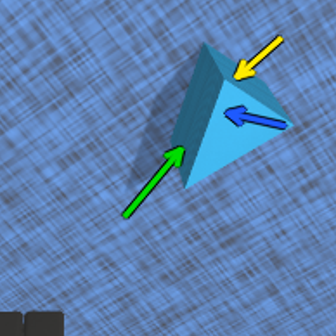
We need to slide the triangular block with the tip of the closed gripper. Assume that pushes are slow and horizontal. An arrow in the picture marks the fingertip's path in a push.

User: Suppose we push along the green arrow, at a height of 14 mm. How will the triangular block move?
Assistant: It slides along with almost no turn.
